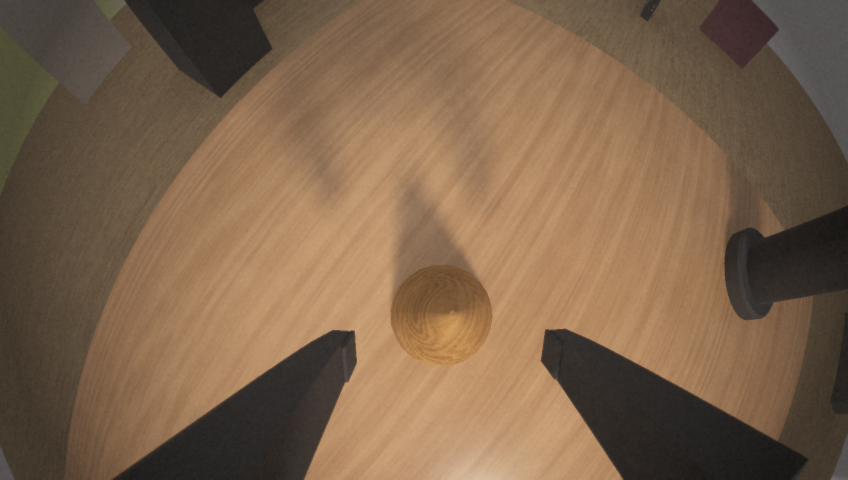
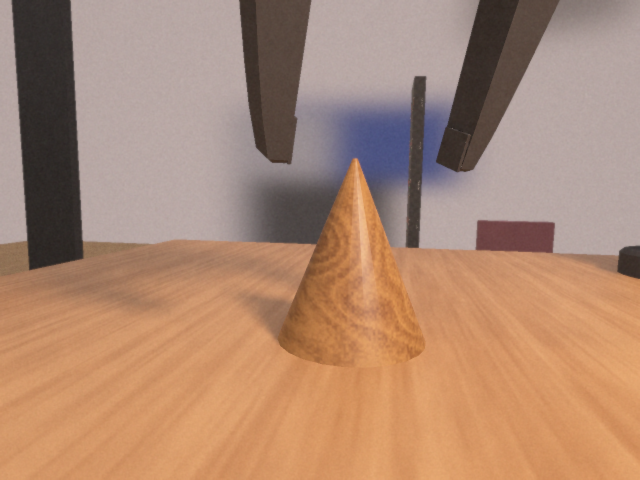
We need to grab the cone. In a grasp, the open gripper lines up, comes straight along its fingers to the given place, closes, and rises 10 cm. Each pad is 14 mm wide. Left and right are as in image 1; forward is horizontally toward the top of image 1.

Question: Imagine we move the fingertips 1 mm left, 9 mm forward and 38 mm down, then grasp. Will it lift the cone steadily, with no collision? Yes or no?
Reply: Yes

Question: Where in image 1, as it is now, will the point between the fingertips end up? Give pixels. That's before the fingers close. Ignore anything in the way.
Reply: [443, 324]

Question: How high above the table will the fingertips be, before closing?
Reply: 35 mm
